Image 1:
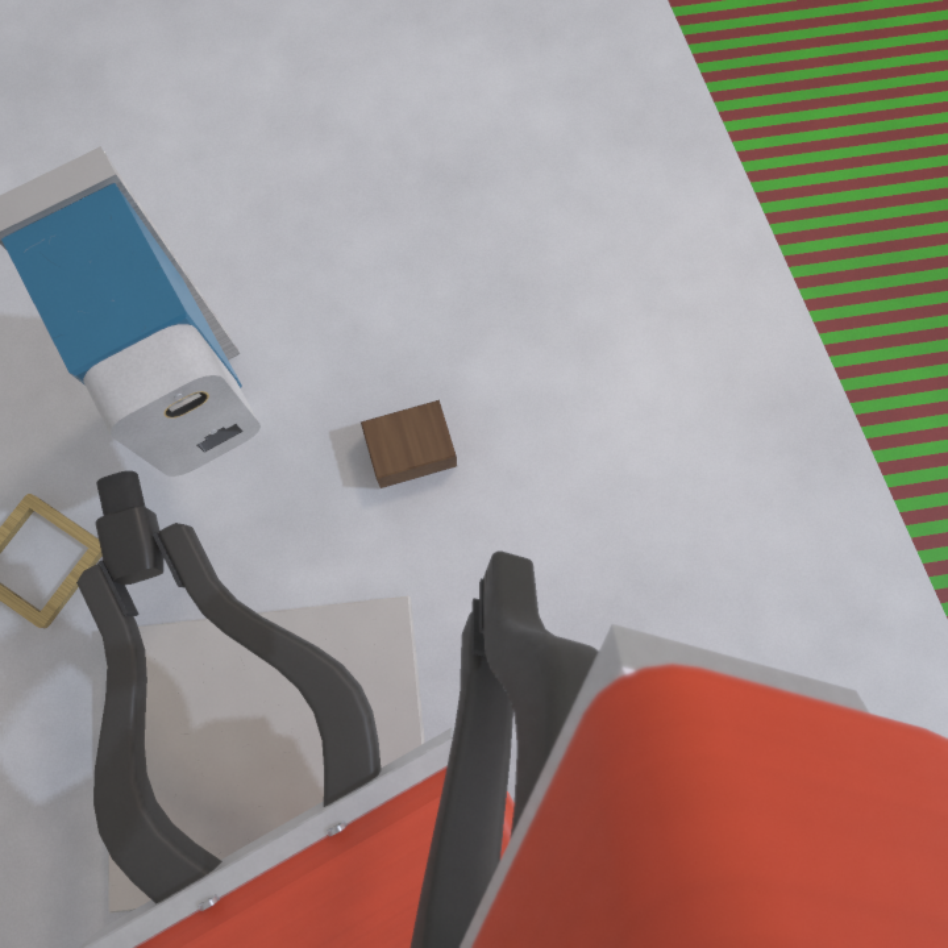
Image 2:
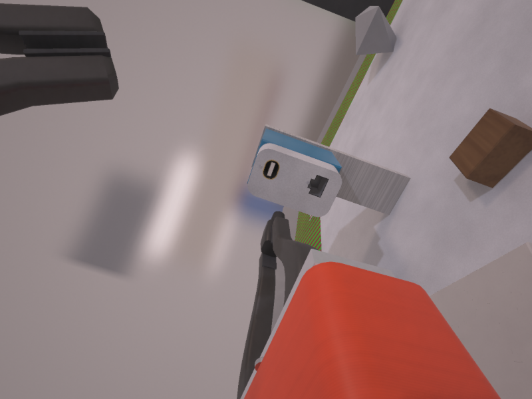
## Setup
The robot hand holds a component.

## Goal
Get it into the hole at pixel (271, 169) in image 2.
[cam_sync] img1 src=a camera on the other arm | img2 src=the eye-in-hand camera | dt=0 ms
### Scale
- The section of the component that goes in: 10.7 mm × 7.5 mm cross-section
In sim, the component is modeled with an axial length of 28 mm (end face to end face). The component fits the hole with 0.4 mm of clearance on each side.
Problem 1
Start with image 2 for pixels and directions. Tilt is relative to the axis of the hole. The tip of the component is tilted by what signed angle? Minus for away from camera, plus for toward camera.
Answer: +11°

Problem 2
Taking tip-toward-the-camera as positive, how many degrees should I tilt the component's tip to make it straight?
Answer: -11 degrees

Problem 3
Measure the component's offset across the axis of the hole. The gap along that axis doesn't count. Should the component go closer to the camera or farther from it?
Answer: Closer

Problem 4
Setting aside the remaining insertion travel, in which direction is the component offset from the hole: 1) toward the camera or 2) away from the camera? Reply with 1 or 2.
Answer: 2

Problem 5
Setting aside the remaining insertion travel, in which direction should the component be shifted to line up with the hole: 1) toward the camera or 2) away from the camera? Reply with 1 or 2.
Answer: 1

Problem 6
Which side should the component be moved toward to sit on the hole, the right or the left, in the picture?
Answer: left

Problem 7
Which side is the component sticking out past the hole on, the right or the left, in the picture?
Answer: right

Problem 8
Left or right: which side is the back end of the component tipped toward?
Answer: Left
